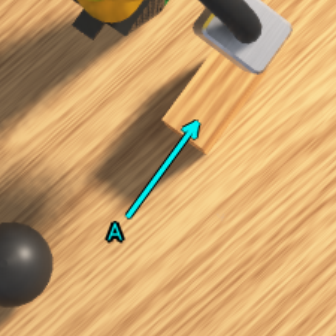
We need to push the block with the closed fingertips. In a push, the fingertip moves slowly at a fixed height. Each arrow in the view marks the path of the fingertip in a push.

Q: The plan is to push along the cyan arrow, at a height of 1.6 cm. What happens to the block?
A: It slides along with almost no turn.
